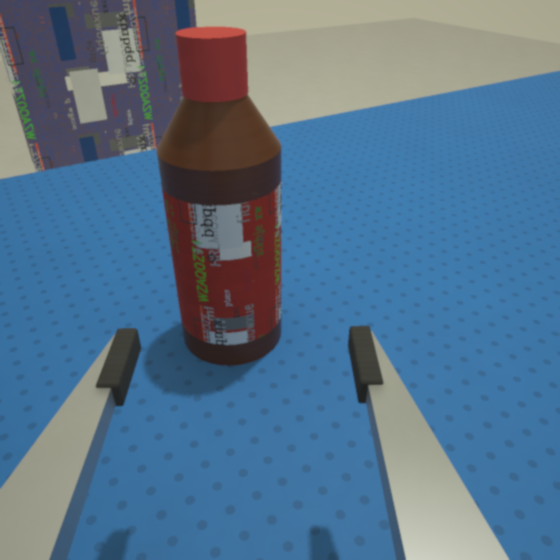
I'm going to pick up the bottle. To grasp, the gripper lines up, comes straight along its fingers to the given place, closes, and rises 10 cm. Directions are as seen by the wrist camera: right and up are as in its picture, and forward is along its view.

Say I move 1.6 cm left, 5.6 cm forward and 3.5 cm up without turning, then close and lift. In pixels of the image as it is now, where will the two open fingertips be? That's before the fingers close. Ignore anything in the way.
(139, 241) and (294, 240)

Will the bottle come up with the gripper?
No

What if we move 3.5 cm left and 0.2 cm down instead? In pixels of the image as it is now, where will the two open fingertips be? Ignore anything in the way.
(32, 343) and (241, 341)

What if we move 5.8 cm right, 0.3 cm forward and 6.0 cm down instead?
(318, 520) and (522, 517)

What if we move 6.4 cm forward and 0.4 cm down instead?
(179, 330) and (328, 329)

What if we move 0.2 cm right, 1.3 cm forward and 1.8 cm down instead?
(155, 386) and (348, 383)

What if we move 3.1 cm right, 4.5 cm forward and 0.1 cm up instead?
(245, 322) and (408, 321)

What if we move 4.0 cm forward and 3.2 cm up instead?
(167, 247) and (334, 245)

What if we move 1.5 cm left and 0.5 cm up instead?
(92, 321) and (301, 319)
